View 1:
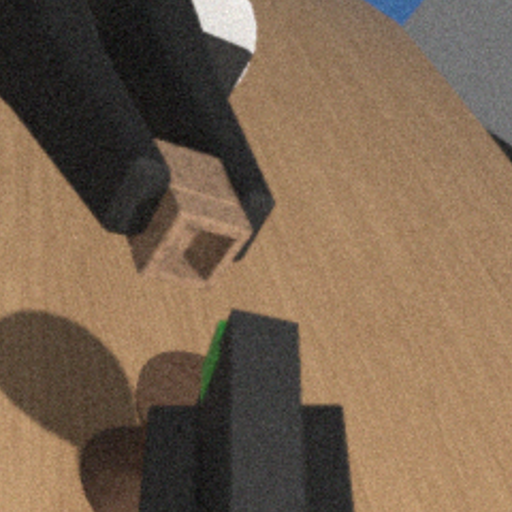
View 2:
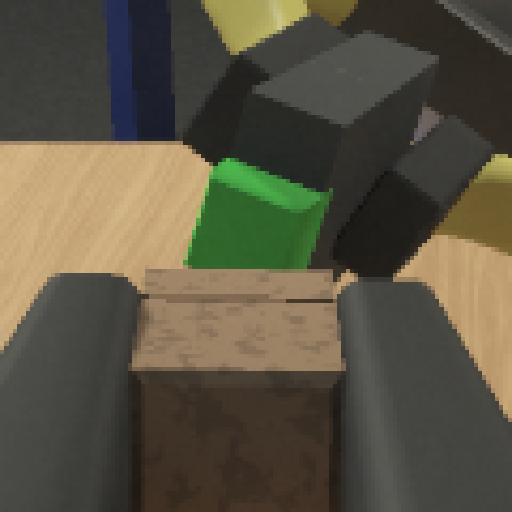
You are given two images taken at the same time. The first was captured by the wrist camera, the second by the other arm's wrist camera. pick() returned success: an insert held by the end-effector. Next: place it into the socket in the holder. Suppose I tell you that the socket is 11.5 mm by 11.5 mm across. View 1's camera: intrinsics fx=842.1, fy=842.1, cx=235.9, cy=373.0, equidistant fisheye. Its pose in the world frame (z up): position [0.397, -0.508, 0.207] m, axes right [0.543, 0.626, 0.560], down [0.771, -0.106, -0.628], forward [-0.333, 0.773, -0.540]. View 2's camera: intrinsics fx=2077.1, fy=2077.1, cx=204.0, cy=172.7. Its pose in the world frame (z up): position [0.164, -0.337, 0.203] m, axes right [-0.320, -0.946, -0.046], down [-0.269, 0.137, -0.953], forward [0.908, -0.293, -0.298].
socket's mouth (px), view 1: (196, 254)
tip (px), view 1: (241, 346)
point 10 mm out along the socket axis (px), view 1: (211, 292)
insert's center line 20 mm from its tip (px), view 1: (241, 439)
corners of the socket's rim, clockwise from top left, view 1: (185, 225), (237, 239), (206, 281), (155, 270)
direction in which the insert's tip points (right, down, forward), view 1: [0.00, -0.71, 0.70]
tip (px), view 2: (241, 239)
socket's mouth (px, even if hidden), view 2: (237, 354)
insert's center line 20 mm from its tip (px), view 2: (301, 191)
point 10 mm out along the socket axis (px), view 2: (238, 313)
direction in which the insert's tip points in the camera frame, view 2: [-0.34, 0.23, -0.91]
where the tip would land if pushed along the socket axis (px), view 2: (240, 331)
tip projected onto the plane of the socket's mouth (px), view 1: (201, 245)
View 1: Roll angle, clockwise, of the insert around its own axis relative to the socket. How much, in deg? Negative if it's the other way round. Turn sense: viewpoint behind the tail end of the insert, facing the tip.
-15
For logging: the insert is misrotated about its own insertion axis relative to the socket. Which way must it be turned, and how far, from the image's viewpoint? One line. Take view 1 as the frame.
clockwise 15 degrees
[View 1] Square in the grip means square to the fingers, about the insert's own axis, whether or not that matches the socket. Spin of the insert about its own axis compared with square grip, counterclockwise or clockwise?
clockwise
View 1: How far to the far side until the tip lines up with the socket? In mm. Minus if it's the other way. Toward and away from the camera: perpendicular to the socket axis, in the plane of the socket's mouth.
2
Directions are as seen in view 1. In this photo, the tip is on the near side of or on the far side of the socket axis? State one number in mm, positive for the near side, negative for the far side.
2
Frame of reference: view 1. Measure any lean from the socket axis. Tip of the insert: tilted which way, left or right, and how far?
15° to the right
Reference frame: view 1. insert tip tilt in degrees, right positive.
15
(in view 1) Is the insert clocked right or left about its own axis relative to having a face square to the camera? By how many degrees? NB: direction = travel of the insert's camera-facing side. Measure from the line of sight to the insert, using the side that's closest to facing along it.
17° right
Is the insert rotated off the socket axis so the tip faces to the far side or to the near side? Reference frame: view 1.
far side
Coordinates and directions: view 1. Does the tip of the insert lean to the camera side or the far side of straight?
It leans to the far side, by 12°.
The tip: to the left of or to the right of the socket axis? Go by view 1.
right
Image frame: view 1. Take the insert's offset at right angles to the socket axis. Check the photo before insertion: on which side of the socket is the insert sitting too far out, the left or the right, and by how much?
The right, 1 mm
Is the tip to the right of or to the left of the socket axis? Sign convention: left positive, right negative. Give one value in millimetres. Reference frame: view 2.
0
